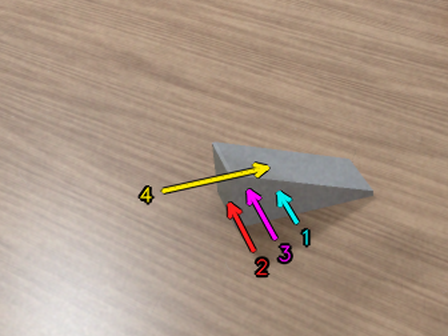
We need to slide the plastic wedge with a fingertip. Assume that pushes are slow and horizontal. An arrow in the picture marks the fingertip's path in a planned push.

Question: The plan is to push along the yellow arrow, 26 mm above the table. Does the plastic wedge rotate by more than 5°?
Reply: Yes
